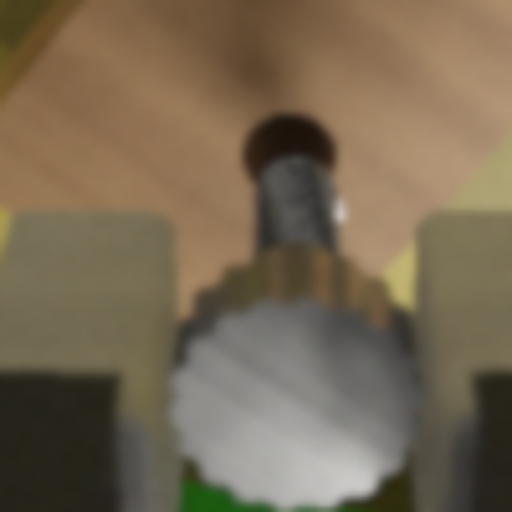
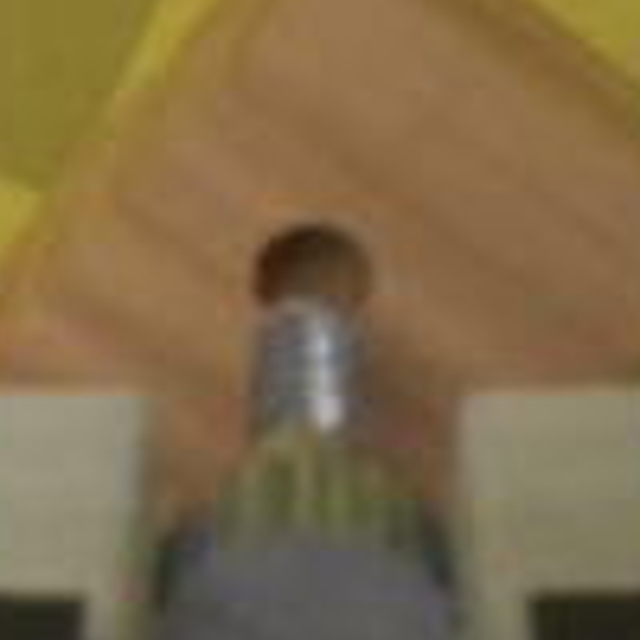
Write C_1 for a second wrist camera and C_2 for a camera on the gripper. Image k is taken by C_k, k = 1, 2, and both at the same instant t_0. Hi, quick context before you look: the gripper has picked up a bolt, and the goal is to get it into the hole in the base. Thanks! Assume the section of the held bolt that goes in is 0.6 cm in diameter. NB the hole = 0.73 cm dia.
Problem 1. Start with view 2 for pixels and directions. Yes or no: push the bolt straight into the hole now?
Yes. It's lined up and straight, so guide it straight in.
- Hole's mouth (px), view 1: [289, 156]
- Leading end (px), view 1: [296, 194]
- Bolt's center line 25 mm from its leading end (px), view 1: [297, 383]
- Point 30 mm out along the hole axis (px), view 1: [288, 369]
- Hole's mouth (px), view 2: [312, 277]
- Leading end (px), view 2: [304, 342]
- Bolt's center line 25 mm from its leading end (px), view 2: [305, 617]
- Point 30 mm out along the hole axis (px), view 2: [316, 586]
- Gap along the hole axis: 7.0 mm
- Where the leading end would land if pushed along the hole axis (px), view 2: [304, 281]
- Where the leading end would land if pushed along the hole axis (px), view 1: [296, 152]
